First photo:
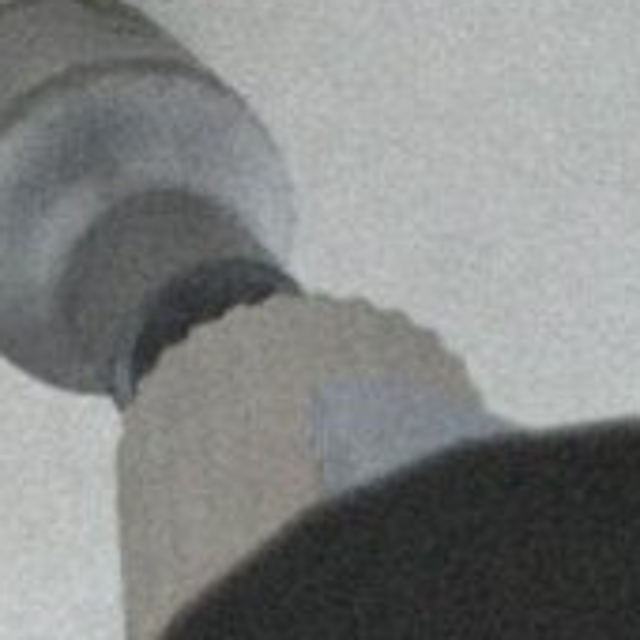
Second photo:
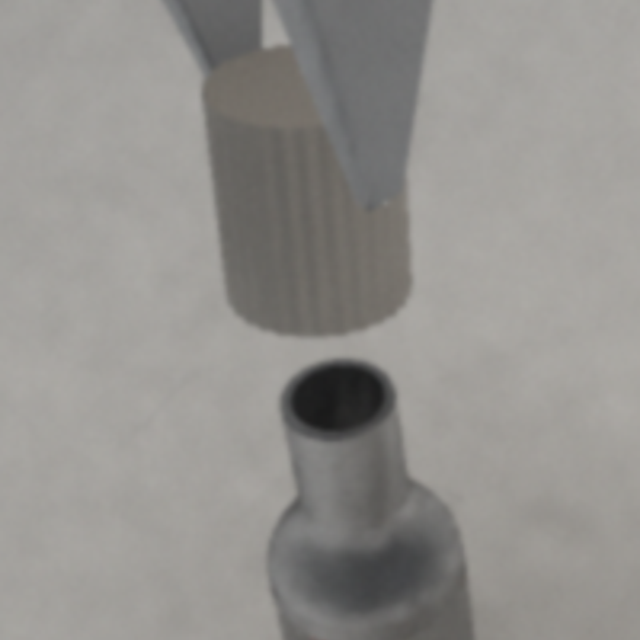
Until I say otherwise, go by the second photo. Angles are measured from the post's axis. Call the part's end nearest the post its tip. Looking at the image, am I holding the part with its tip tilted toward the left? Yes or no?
Yes
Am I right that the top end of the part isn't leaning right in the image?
No
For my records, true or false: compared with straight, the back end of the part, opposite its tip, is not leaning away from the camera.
False
